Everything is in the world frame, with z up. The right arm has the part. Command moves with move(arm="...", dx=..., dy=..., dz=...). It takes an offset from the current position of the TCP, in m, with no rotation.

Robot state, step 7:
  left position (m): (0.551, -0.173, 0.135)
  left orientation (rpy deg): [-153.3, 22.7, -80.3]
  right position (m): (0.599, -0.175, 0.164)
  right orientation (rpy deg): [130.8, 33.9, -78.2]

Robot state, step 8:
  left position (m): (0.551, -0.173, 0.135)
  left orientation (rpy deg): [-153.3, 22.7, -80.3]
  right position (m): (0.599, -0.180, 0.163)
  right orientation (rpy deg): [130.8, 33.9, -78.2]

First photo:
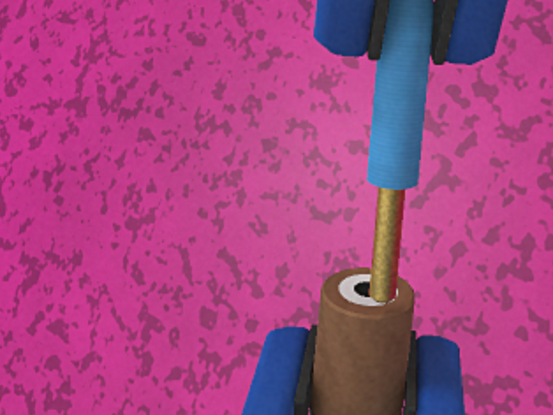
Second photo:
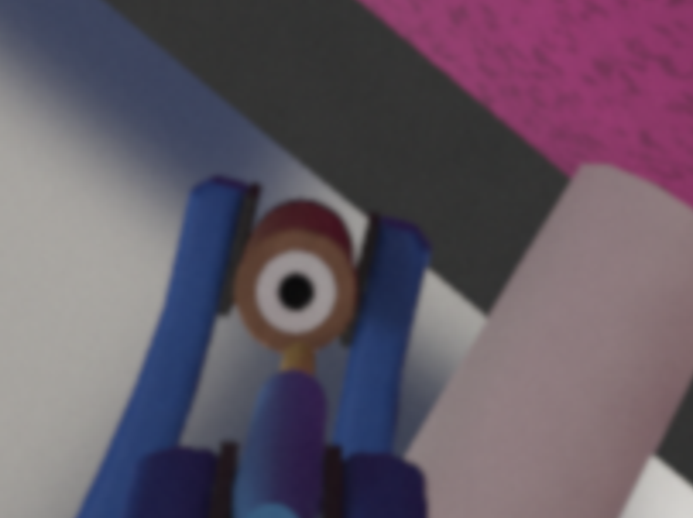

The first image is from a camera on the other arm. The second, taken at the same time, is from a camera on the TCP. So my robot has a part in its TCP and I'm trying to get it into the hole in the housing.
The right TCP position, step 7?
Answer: (0.599, -0.175, 0.164)
